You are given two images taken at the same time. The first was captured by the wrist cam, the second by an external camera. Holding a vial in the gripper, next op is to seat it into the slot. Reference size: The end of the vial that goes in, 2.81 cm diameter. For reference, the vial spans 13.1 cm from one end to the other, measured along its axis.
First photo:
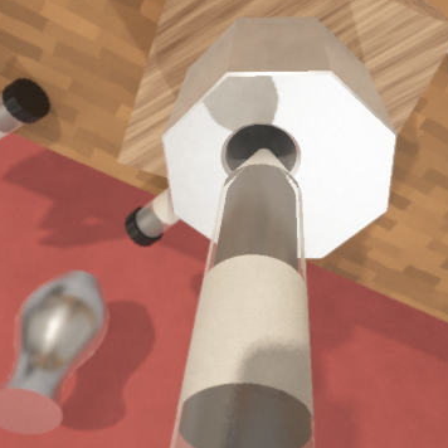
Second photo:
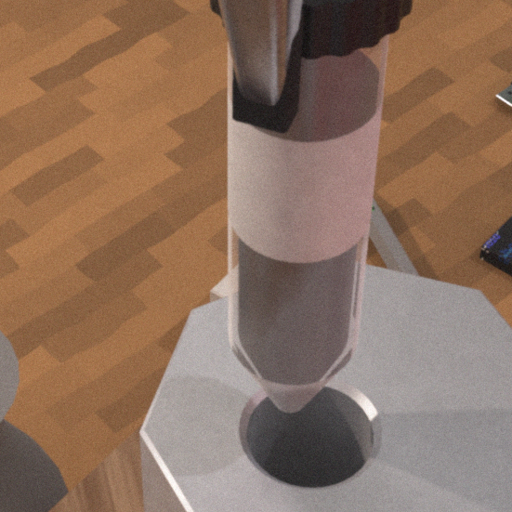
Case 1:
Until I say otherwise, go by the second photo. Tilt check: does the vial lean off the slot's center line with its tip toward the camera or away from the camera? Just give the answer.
away

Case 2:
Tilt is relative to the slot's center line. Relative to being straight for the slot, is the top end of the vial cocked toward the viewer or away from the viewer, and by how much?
Toward the viewer, 2°

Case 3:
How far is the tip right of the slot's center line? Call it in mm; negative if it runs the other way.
-5.2

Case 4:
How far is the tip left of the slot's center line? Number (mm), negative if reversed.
+5.2

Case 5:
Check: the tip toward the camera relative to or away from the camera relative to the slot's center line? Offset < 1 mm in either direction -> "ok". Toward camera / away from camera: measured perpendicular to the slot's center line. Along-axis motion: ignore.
away

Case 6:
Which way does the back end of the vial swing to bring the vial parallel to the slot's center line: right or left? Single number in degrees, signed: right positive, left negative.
0

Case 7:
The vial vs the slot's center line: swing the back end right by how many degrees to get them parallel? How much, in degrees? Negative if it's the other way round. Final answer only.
0

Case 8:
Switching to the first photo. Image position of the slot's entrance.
(261,157)

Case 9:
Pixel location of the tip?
(264,156)

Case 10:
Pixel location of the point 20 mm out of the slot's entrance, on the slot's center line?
(260,188)

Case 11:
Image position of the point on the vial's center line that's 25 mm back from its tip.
(261,197)

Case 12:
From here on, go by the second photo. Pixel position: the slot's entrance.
(310,430)

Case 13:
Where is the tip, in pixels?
(289,400)

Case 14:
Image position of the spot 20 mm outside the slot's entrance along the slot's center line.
(314,376)

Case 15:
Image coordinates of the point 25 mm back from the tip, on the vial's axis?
(293,333)

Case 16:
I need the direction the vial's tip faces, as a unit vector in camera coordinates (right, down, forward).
[0.01, 0.63, 0.78]

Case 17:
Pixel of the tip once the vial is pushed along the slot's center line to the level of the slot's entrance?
(288,419)

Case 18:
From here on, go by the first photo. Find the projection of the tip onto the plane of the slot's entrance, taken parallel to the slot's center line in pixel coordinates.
(264,146)
